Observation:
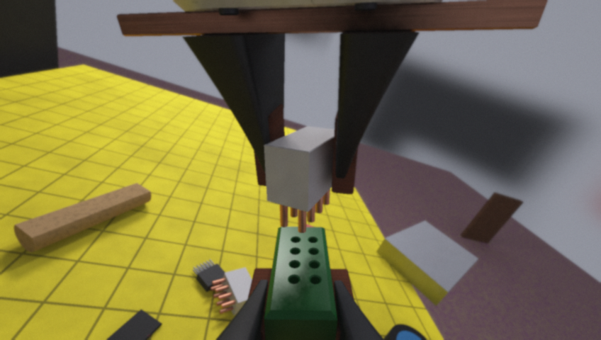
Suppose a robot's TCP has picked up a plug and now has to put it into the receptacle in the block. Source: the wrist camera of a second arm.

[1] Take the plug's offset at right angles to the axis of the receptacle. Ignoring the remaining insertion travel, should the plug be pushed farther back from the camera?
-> No.

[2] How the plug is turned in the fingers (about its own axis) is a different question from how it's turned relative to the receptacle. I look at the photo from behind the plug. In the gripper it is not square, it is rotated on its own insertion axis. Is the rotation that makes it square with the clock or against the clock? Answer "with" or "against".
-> against

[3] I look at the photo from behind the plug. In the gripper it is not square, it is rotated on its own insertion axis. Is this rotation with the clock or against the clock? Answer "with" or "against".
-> with

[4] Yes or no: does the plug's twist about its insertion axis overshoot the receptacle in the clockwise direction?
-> Yes

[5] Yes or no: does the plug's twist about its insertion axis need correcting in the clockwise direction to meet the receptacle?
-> No
